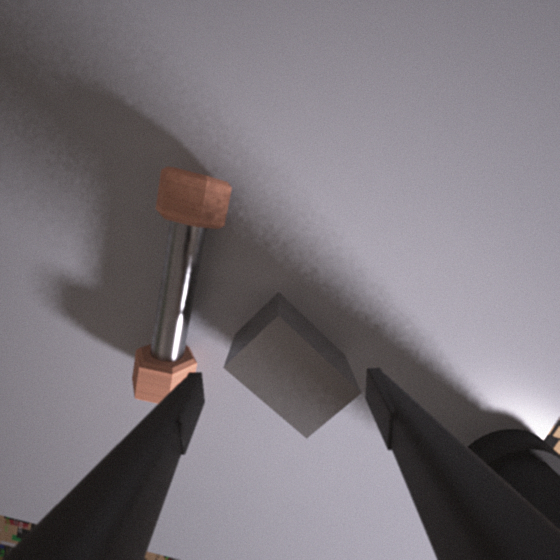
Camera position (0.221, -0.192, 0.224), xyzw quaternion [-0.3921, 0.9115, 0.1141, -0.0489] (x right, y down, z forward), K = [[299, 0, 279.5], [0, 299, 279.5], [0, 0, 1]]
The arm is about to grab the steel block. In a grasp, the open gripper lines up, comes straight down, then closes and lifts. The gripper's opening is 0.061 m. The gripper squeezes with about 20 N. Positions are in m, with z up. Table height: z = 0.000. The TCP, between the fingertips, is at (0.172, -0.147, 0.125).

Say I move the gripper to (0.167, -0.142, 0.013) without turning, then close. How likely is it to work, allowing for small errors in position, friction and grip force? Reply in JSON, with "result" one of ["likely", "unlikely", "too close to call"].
{"result": "unlikely"}

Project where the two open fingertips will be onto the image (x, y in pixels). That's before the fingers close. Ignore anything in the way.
(241, 306) and (323, 304)
